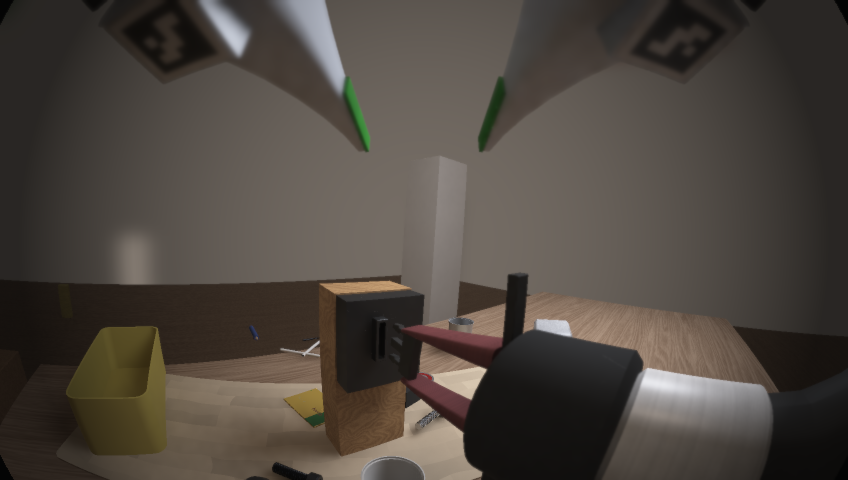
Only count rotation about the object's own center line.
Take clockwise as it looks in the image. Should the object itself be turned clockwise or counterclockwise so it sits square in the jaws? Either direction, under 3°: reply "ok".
Counterclockwise
